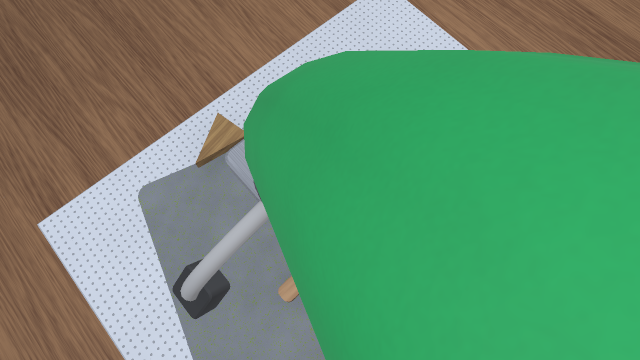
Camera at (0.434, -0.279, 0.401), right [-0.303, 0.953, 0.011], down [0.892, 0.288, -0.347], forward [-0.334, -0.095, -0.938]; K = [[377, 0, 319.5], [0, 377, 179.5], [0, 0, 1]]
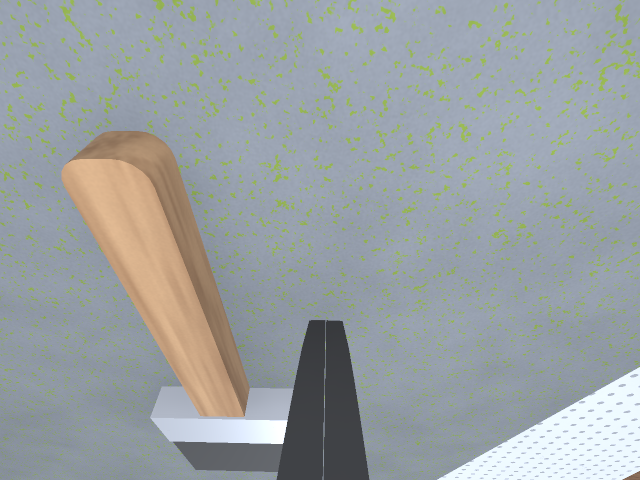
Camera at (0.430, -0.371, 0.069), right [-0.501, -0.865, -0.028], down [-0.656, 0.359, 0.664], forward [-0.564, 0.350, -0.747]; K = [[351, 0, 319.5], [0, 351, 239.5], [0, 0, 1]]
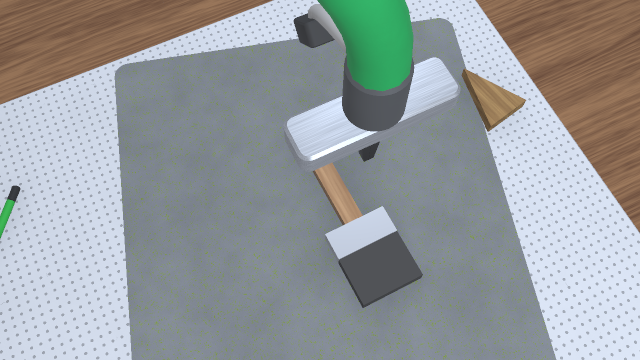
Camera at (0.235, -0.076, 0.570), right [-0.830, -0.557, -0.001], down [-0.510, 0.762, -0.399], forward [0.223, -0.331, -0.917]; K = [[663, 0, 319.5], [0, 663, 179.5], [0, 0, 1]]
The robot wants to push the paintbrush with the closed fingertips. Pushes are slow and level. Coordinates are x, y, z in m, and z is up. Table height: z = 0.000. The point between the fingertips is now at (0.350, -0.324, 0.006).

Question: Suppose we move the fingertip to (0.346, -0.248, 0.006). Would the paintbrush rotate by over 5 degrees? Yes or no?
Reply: Yes
